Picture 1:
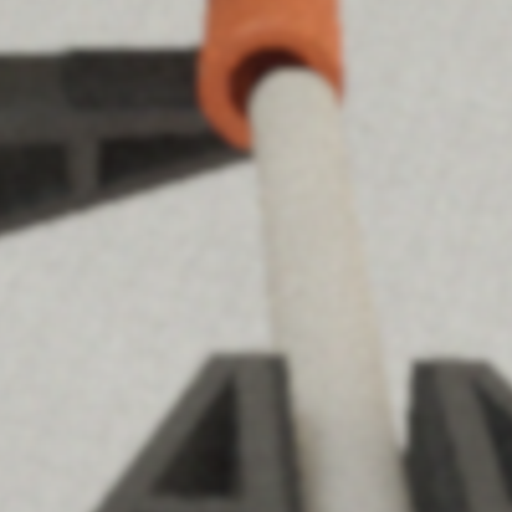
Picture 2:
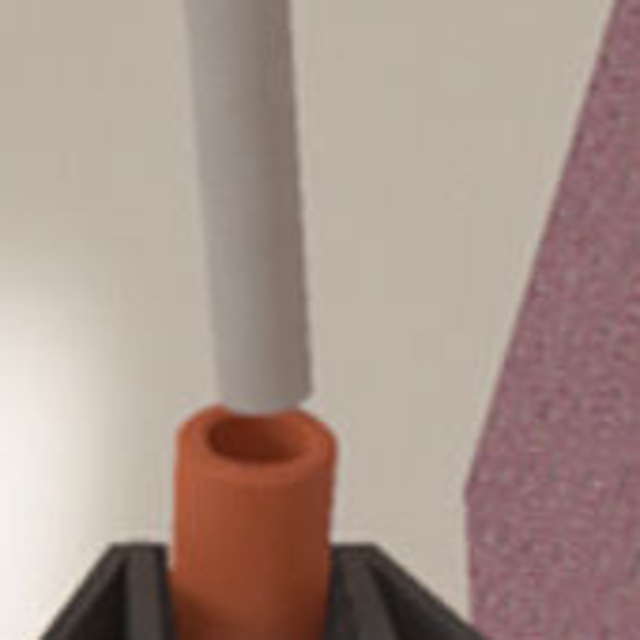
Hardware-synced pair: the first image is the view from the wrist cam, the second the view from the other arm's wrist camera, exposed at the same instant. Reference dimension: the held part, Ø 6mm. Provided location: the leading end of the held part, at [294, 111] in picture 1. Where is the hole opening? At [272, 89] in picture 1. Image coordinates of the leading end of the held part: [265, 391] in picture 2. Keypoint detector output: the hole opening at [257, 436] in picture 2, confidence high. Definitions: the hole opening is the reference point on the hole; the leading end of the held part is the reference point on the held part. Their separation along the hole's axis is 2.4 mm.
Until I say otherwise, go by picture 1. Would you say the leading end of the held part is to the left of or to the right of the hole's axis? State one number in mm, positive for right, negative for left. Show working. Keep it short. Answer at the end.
Tip at [294, 111], hole at [272, 89]
Gap along the axis ≈ 2.4 mm
Pushed straight in, it lands at [294, 97]
Its miss has a component of 21.2 px right
Scale that way ≈ 14.23 px/mm
Offset = 21.2 / 14.23 = 1.5 mm
Final answer: 1.5

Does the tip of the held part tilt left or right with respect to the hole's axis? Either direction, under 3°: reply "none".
none

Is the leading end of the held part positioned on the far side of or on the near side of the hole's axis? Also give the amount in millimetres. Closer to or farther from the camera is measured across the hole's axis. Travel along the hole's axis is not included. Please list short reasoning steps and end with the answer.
Picture 1: tip at [294, 111], hole at [272, 89]
Picture 2: tip at [265, 391], hole at [257, 436]
Let g be the gap along the axis, d the offset away from picture 1's camera, and s the offset to the right in picture 1
s ≈ 1.5 mm
In picture 1 it looks 1.5 mm out along the axis: 0.43 g + 0.9 d - 0.01 s = 1.5
In picture 2 it looks 2.8 mm out along the axis: 0.86 g + 0.08 d + 0.5 s = 2.8
Solving: g = 2.3 mm, d = 0.6 mm
Final answer: Far side, 0.6 mm

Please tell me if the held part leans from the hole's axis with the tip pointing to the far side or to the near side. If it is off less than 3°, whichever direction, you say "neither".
Far side

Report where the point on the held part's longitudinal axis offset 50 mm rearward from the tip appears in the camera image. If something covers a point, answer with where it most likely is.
[337, 426]

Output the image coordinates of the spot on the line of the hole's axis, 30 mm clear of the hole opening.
[273, 302]

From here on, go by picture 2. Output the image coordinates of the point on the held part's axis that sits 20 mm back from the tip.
[242, 80]

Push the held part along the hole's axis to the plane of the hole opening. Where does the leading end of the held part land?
[263, 424]

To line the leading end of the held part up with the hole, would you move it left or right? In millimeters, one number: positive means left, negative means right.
0.3

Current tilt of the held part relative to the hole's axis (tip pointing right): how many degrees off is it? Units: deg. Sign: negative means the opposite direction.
7
